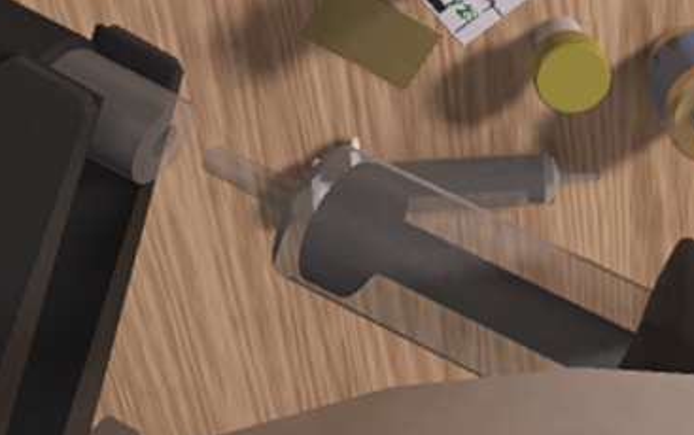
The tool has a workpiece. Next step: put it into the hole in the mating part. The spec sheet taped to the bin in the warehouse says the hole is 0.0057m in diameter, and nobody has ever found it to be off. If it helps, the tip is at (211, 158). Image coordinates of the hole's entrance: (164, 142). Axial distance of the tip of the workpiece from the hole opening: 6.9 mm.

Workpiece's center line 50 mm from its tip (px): (494, 297)
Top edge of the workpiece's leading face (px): (218, 145)
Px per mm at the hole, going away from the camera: 2.8
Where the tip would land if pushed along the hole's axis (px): (172, 137)
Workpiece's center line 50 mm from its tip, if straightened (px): (497, 305)
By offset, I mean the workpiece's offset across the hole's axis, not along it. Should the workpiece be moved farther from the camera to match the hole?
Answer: No
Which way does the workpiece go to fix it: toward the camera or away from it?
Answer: Toward the camera, 2 mm.
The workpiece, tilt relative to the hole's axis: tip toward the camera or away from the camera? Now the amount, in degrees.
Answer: Away, 8 degrees
